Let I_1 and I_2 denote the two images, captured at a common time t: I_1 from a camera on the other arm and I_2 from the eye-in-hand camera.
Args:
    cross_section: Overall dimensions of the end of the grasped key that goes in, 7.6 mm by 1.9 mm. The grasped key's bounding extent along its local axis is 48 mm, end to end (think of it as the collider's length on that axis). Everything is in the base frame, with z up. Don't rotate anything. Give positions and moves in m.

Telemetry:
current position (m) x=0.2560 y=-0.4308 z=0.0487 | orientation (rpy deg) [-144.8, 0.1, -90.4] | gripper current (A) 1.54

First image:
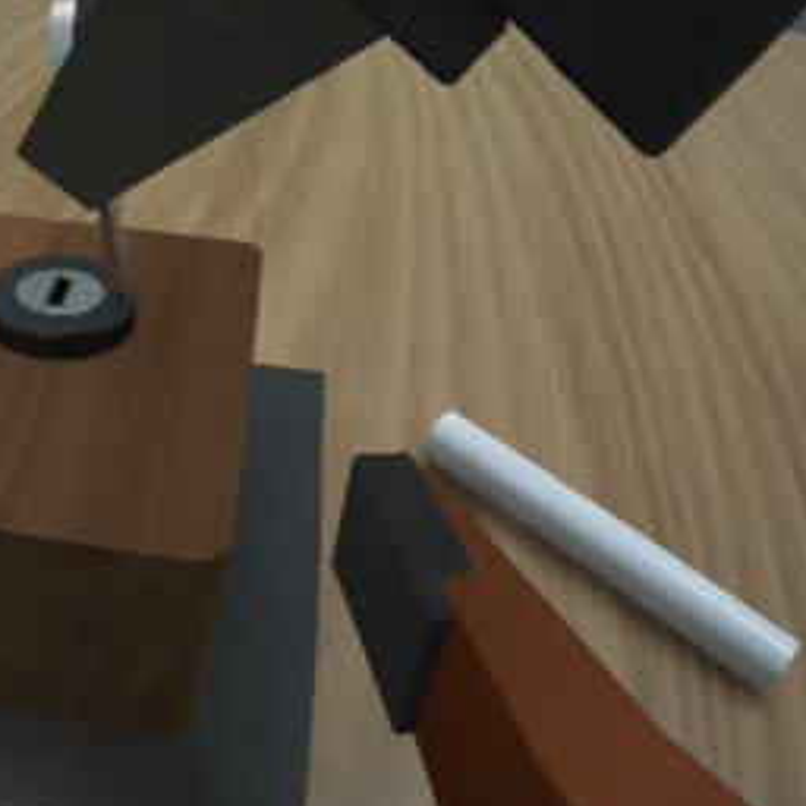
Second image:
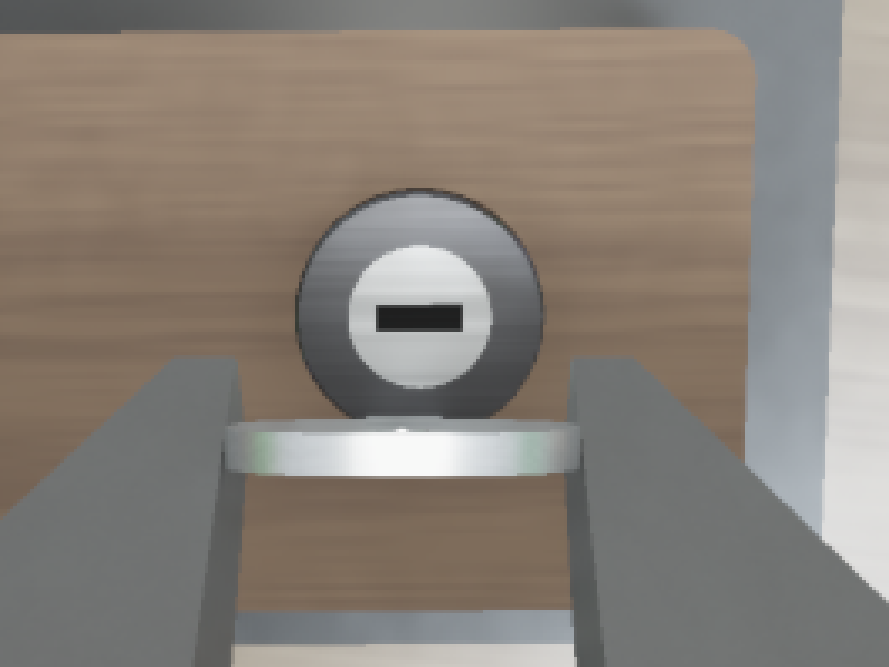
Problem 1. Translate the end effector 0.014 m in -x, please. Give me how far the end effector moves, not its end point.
x=-0.0140 y=0.0000 z=0.0000
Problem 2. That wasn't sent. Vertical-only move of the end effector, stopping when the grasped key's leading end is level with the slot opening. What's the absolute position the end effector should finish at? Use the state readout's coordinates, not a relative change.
x=0.2560 y=-0.4308 z=0.0475
